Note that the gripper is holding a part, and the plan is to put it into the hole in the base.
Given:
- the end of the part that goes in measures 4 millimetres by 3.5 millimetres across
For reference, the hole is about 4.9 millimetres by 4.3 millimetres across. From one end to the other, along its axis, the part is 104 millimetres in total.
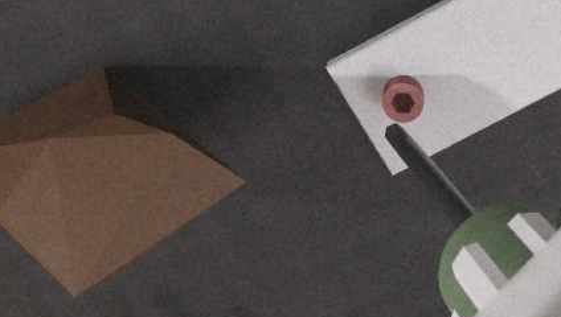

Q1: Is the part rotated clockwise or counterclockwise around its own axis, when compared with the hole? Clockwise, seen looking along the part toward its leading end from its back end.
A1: counterclockwise
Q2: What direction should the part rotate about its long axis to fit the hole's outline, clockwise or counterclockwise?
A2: clockwise
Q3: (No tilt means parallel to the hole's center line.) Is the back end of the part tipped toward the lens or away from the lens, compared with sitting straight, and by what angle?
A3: Toward the lens, 3°
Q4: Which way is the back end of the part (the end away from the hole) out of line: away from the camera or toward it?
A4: Toward it
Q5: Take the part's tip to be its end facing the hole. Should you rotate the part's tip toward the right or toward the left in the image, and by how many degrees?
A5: Toward the right, 15°
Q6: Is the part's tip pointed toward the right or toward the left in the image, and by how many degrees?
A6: Toward the left, 15°
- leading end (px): (394, 132)
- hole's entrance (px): (402, 103)
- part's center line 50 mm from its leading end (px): (471, 225)
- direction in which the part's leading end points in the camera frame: [-0.36, -0.39, 0.85]
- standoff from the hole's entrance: 17 mm
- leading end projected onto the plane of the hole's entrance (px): (396, 104)
